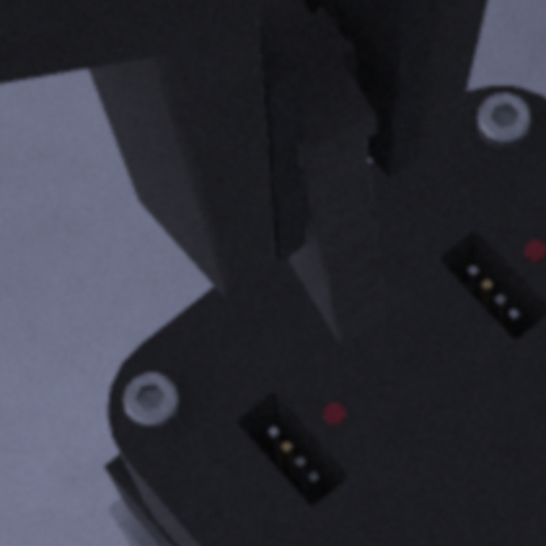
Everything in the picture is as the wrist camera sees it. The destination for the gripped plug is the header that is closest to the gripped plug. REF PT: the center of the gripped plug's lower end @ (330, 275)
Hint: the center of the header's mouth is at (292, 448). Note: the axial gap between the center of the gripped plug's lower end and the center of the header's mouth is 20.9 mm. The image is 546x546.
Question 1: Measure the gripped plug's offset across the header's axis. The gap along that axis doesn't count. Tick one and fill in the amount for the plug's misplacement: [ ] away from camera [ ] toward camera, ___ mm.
Away from camera, 7 mm
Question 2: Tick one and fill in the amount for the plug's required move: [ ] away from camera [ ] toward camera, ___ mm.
Toward camera, 7 mm
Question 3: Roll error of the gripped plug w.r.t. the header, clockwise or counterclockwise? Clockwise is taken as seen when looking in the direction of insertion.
Clockwise
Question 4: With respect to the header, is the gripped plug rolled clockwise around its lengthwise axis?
Yes
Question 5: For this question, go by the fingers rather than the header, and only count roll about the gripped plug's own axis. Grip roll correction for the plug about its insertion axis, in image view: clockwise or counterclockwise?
counterclockwise
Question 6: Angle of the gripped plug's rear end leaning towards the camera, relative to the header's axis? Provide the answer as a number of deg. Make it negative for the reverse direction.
+1
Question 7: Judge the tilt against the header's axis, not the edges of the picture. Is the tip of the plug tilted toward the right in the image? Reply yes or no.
yes
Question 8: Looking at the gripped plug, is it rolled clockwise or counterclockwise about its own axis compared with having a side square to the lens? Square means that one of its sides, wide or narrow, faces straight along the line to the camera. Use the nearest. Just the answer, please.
Counterclockwise
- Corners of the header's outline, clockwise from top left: (235, 421), (274, 390), (350, 476), (311, 507)
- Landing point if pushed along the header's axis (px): (335, 377)
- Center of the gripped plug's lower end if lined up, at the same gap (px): (279, 359)
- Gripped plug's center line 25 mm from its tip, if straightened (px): (321, 89)
